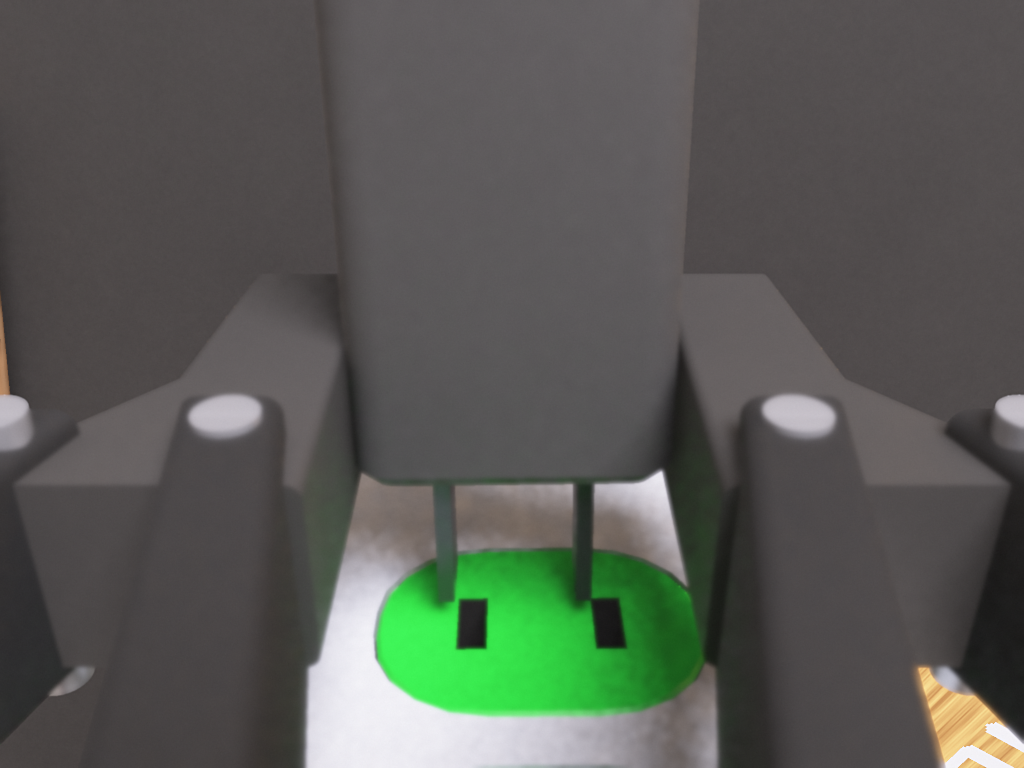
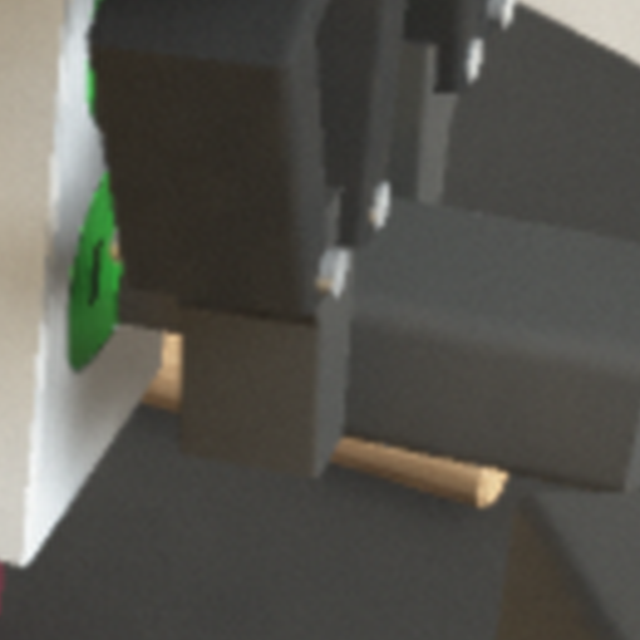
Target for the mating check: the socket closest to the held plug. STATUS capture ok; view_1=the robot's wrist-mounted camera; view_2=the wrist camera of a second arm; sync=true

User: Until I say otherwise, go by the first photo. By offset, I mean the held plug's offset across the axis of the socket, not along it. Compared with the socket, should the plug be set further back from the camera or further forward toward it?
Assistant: Further forward
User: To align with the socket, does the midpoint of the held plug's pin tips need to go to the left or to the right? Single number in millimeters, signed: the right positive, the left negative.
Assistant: 2.4
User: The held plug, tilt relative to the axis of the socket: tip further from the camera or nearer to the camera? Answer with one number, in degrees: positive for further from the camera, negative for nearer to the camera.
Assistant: 1
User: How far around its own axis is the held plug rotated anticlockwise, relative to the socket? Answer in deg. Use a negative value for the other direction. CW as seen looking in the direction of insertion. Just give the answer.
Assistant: 0
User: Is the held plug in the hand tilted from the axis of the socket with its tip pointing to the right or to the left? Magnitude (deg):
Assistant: 1 deg right
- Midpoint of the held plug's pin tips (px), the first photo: (515,583)
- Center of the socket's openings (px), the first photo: (540,622)
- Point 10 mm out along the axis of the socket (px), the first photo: (541,532)
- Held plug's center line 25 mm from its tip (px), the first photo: (511,345)
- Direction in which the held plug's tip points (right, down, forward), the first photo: [0.01, 0.90, 0.44]
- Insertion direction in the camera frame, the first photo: [0.00, 0.90, 0.43]
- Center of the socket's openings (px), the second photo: (115,246)
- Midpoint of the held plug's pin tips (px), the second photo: (135,268)
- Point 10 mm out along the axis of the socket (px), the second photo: (200,265)
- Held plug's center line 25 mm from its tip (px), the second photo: (351,312)
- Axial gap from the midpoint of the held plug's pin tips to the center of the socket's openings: 1.9 mm
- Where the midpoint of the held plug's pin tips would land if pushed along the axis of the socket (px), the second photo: (119,264)
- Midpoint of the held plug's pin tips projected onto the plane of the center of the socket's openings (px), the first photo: (515,600)
